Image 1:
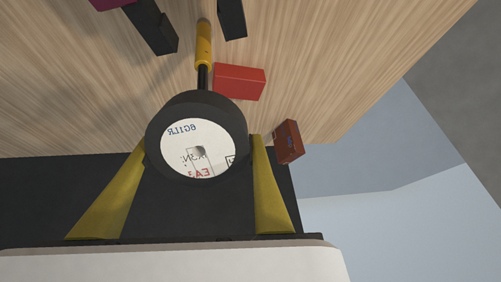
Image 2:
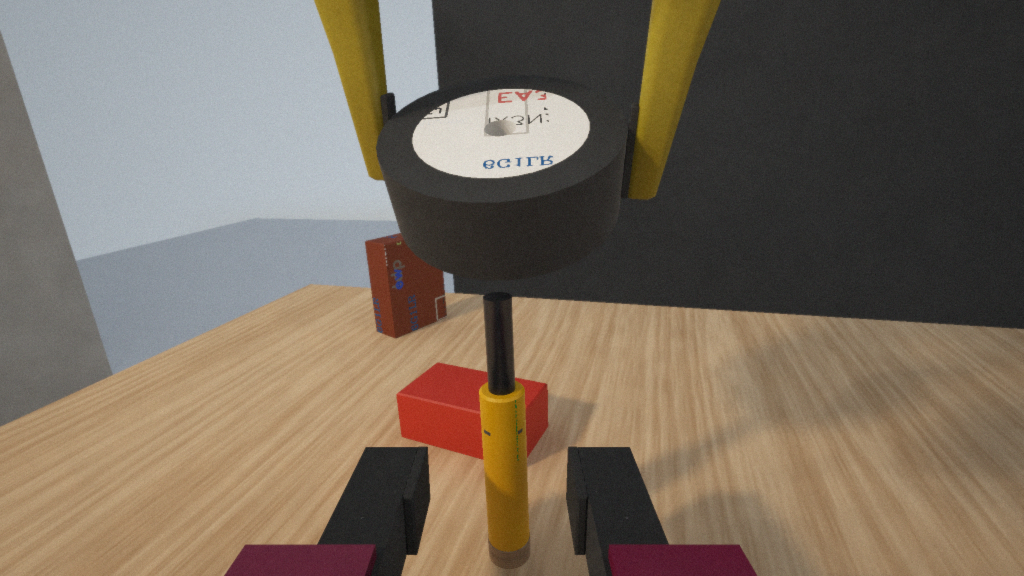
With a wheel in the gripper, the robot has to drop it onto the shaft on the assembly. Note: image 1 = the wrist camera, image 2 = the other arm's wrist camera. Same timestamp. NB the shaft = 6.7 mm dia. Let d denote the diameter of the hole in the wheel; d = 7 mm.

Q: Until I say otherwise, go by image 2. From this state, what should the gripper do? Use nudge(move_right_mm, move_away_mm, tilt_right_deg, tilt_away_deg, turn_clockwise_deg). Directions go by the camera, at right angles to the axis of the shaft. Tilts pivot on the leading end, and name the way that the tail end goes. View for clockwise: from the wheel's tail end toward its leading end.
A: nudge(-3.5, -11.5, 3, 28, 0)
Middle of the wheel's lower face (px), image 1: [204, 132]
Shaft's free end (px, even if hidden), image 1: [202, 94]
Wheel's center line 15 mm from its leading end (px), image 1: [200, 145]
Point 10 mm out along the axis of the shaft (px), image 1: [202, 107]
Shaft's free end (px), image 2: [497, 296]
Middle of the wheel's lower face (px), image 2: [508, 205]
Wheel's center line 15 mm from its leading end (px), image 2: [502, 149]
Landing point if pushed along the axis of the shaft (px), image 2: [511, 281]
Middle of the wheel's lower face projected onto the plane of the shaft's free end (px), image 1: [204, 107]
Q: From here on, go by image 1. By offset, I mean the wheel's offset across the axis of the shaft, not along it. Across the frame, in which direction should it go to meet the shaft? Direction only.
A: left
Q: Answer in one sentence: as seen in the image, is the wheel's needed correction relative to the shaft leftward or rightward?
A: Its needed correction is leftward.
